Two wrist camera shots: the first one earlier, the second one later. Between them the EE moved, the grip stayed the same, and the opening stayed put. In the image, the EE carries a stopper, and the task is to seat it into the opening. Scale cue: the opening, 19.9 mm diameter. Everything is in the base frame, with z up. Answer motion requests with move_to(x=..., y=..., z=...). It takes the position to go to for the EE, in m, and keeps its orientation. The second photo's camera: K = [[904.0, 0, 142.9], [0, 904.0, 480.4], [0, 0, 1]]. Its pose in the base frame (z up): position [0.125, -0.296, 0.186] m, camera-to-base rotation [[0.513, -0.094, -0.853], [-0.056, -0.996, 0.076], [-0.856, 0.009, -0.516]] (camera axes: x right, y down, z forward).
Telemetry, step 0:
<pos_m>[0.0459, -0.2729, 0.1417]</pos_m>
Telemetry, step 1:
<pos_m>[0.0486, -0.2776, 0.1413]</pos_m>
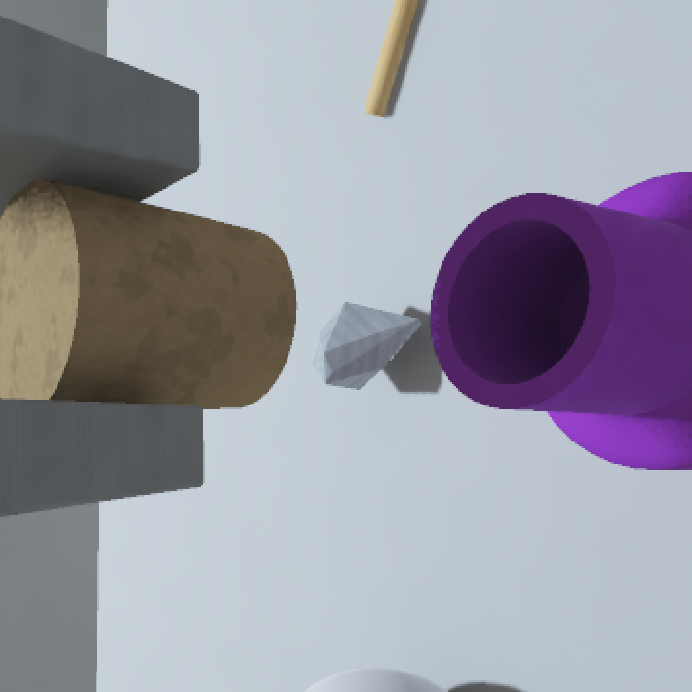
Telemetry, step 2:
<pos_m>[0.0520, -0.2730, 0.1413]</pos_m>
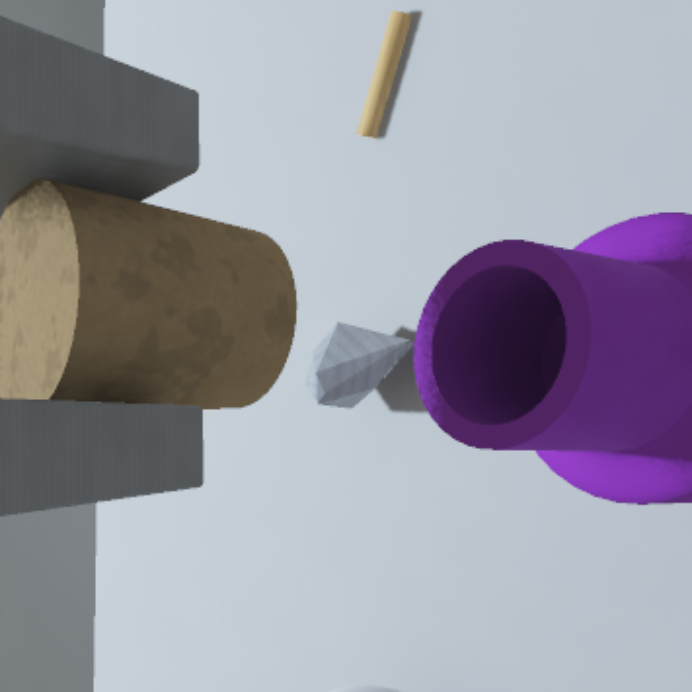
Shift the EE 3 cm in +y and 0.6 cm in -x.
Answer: move_to(x=0.0460, y=-0.2430, z=0.1413)
